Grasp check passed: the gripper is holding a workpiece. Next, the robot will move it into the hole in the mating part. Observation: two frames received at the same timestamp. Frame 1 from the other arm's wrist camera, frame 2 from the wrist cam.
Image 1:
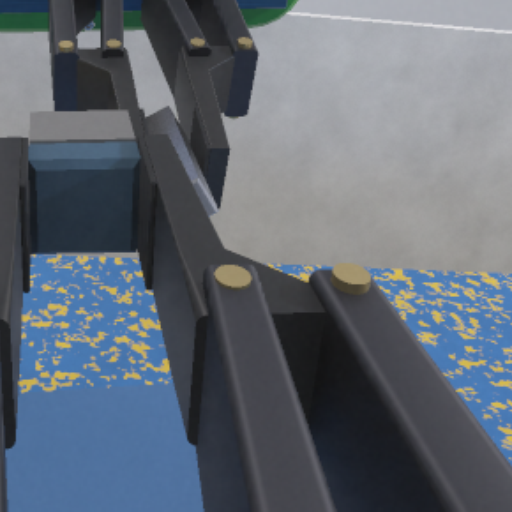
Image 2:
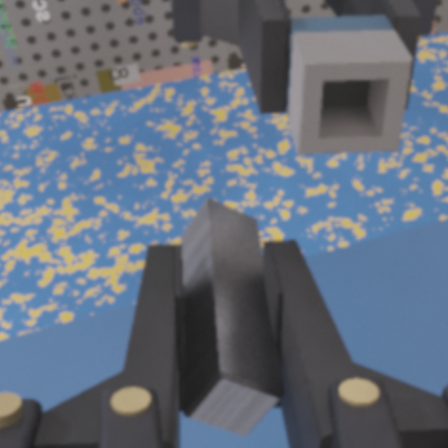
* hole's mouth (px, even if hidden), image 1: (79, 153)
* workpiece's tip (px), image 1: (188, 206)
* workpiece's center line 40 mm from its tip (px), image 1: (163, 135)
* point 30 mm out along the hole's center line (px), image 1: (73, 100)
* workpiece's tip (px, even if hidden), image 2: (218, 226)
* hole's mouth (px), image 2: (353, 109)
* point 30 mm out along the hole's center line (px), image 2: (390, 195)
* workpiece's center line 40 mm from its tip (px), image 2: (231, 380)
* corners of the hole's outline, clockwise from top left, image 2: (323, 80), (389, 78), (381, 136), (318, 138)
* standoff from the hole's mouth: 10.1 mm
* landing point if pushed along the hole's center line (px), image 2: (215, 197)
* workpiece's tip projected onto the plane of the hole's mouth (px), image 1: (196, 229)

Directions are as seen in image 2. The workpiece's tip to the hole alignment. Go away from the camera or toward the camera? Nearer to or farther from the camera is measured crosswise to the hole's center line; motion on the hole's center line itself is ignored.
toward

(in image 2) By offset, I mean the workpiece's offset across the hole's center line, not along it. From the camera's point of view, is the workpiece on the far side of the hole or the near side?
The far side

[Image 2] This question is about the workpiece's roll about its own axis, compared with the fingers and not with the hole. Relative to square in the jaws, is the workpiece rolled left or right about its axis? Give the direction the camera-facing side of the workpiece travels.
right

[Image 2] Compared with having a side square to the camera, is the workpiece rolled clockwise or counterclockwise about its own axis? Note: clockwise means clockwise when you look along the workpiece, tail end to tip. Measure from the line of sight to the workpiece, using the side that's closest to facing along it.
clockwise

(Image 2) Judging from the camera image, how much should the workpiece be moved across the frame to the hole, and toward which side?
31.4 mm toward the right

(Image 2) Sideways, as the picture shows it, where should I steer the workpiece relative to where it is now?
Further right

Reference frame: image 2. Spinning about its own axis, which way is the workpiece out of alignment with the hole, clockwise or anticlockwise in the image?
It's out clockwise.

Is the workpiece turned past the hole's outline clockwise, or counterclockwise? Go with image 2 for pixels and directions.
clockwise
